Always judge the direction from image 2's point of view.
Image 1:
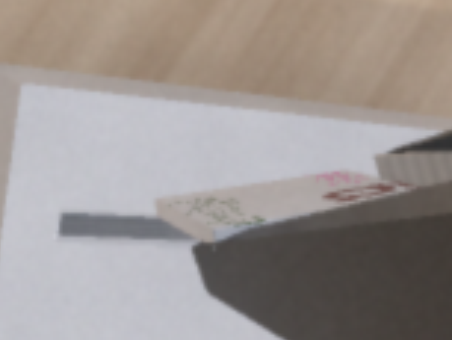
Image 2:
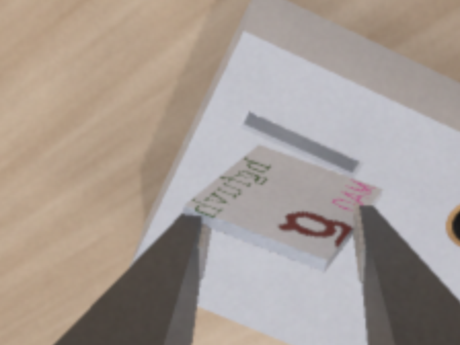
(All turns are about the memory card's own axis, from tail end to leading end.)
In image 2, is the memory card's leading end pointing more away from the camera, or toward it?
away
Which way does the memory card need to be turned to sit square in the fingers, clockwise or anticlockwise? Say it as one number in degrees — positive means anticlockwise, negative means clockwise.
12
